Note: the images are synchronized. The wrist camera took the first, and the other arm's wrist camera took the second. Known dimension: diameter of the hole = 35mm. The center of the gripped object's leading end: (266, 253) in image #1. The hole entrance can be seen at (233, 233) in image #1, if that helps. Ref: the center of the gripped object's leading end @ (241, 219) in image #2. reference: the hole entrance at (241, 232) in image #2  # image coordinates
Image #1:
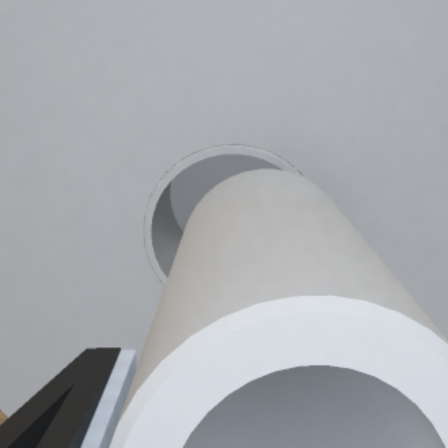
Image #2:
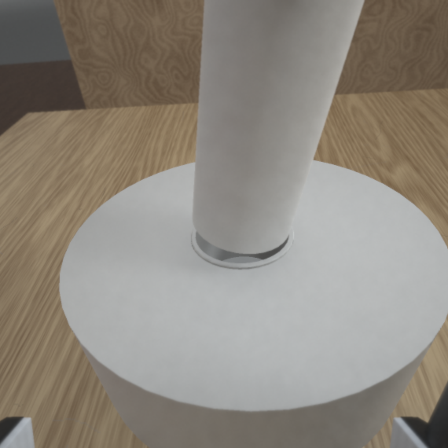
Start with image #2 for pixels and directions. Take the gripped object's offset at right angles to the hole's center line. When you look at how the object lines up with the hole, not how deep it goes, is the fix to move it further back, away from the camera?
Yes
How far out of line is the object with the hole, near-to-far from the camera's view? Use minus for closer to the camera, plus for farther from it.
-7.1 mm
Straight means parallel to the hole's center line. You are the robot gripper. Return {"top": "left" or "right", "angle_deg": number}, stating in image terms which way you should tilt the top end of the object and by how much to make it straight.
{"top": "left", "angle_deg": 10}
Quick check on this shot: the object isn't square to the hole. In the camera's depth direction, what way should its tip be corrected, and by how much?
Toward the camera, 4°
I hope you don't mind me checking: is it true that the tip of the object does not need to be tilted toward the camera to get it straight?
No
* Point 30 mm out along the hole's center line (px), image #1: (221, 298)
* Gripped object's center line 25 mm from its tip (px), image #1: (272, 289)
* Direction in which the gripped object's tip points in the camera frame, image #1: [-0.09, 0.00, 1.00]
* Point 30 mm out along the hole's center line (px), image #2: (239, 156)
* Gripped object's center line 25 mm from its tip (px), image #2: (254, 151)
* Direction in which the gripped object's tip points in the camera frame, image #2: [-0.09, 0.66, 0.74]
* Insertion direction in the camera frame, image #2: [0.08, 0.72, 0.69]
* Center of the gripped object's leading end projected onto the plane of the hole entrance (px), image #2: (241, 244)
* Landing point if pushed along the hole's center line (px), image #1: (267, 233)
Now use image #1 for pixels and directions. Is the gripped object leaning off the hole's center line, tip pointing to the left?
Yes
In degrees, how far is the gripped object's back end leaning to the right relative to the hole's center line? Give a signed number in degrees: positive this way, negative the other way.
3
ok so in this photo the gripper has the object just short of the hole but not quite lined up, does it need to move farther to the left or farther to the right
farther to the left
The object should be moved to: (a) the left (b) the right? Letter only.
a
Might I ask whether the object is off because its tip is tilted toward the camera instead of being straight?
No
